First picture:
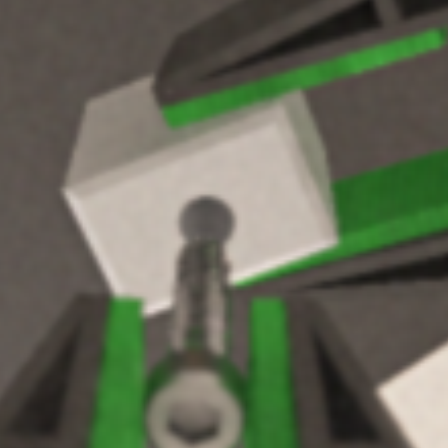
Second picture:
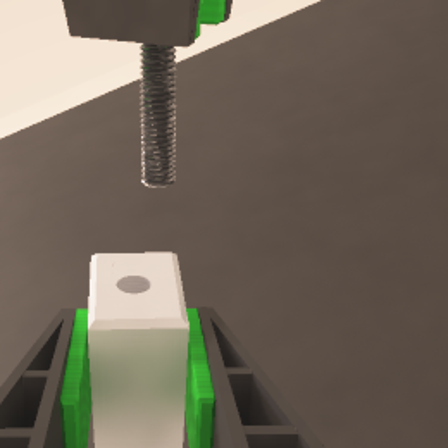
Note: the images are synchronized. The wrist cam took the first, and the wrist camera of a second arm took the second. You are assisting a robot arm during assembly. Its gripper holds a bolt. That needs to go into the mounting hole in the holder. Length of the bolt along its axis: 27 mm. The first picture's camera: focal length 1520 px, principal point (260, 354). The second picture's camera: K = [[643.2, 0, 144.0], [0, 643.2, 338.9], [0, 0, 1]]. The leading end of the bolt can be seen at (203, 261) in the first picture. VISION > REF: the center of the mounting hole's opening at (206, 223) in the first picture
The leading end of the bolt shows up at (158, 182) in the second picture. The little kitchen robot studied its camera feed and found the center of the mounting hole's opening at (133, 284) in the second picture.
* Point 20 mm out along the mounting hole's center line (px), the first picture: (203, 310)
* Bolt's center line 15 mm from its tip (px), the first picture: (198, 342)
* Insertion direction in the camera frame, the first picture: [-0.01, -0.46, 0.89]
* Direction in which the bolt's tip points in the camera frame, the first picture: [-0.01, -0.48, 0.88]
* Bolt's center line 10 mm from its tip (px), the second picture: (158, 113)
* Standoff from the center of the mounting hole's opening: 19 mm
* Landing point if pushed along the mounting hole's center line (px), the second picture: (156, 288)
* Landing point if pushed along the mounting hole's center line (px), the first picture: (207, 184)
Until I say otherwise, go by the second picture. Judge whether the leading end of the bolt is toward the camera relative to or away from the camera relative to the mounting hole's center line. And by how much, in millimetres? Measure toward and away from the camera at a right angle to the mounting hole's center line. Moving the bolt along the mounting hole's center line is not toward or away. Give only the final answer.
1 mm toward
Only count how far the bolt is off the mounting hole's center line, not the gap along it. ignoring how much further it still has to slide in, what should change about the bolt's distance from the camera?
make it farther
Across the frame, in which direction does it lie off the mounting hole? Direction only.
right
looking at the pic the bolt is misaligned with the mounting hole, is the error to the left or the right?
to the right
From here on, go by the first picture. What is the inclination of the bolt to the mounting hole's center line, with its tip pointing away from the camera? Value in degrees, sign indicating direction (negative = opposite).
-1
